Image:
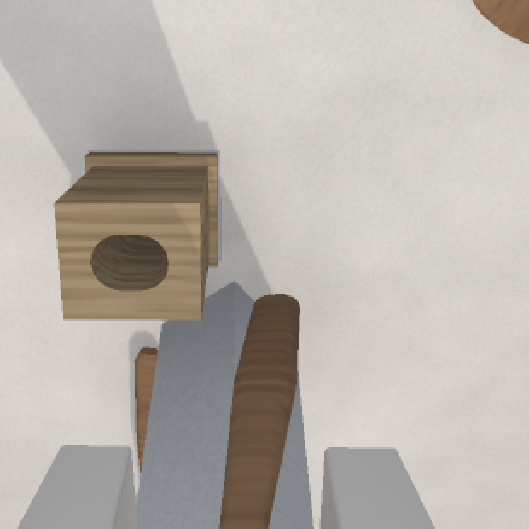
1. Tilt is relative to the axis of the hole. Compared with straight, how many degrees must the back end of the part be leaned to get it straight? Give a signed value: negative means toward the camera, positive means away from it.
+2°
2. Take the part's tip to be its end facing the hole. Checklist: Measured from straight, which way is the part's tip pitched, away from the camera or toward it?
The tip is pitched 2° away from the camera.
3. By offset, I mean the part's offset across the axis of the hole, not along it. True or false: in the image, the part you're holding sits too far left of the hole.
False
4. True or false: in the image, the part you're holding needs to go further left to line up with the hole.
True
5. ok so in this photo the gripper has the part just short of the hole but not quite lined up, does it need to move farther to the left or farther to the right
farther to the left
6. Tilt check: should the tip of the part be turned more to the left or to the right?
left
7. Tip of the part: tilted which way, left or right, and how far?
6° to the right
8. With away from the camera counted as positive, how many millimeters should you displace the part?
-2.4 mm
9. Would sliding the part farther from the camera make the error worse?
Yes
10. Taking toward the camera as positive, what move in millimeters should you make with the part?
2.4 mm
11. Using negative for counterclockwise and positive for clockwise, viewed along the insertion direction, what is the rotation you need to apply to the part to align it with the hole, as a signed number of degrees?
+4°
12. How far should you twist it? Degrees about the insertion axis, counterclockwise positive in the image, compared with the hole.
-4
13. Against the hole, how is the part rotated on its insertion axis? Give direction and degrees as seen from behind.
Anticlockwise 4°
